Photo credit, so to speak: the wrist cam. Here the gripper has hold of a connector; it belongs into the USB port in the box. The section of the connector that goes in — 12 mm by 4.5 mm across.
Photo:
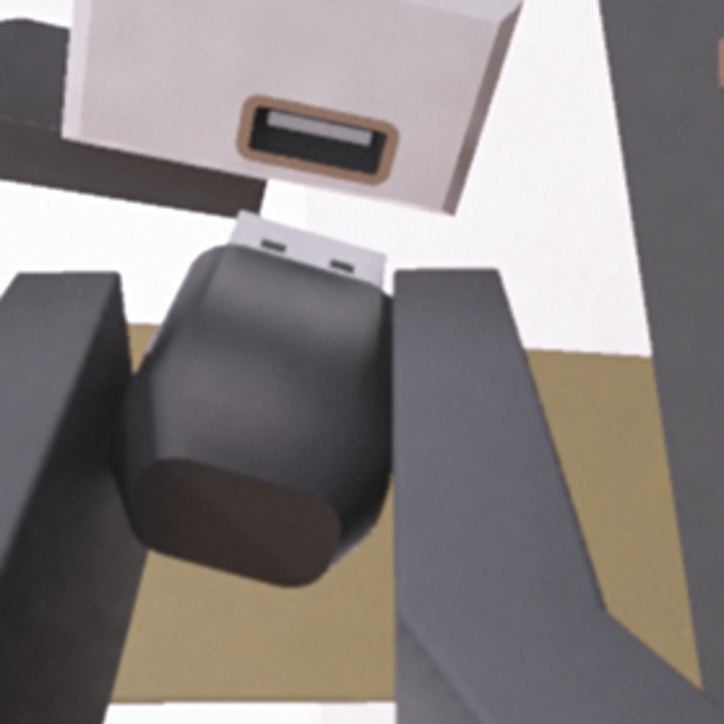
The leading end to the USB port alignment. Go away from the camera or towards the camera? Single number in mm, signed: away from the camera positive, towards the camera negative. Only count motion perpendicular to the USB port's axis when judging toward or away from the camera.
3.3

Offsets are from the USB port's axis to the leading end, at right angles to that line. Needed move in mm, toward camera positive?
-3.3 mm

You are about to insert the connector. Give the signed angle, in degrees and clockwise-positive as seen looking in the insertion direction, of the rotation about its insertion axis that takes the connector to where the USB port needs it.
-3°

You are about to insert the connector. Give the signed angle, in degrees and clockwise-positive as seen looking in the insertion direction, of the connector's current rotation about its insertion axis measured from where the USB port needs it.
+3°

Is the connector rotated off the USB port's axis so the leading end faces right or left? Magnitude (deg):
3 degrees right

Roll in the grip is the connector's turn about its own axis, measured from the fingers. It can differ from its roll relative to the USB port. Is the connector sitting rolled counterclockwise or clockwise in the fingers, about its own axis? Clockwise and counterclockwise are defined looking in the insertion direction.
Clockwise

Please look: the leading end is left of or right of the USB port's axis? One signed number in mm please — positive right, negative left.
0.4

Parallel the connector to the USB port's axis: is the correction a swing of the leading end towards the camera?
Yes
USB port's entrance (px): (317, 140)
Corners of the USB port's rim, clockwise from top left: (255, 104), (388, 132), (377, 176), (246, 149)
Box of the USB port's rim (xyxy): [246, 104, 388, 176]
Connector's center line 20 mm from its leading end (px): (277, 363)
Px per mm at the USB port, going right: 10.7
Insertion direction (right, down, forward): [0.03, -0.64, 0.77]
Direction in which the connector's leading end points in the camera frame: [0.04, -0.39, 0.92]
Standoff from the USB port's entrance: 22.2 mm
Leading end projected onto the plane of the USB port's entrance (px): (325, 110)
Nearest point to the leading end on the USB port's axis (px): (297, 288)
